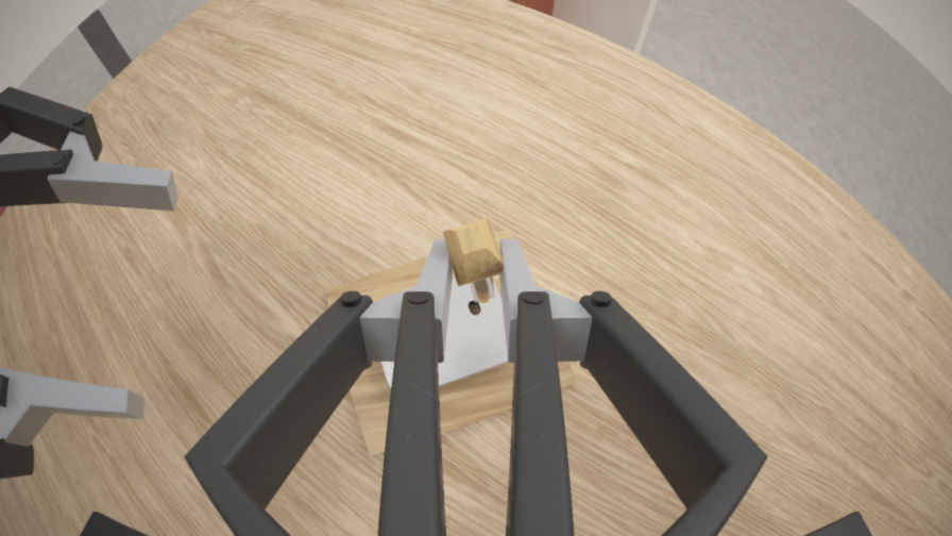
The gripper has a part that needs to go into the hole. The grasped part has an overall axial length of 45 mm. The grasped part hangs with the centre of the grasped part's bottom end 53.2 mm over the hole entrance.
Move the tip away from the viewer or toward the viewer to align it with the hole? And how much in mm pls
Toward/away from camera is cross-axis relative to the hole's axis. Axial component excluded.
13.0 mm away

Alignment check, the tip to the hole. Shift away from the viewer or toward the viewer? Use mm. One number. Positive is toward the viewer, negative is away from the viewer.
-13.0

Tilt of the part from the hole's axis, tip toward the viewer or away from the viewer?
Away

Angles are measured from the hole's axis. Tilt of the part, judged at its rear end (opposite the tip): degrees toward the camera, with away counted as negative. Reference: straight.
2°

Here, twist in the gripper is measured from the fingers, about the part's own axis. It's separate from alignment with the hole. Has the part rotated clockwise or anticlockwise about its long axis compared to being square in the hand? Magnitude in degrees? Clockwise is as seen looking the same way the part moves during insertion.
16° anticlockwise

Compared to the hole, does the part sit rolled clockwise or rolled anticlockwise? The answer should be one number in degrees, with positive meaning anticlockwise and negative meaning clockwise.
-4

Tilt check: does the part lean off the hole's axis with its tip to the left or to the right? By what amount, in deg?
5° right

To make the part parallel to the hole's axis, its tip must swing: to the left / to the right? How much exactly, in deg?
5° left
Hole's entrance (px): (474, 307)
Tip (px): (483, 295)
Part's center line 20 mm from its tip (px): (478, 274)
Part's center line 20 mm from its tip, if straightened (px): (484, 272)
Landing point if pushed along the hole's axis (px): (481, 333)
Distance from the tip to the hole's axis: 13.5 mm
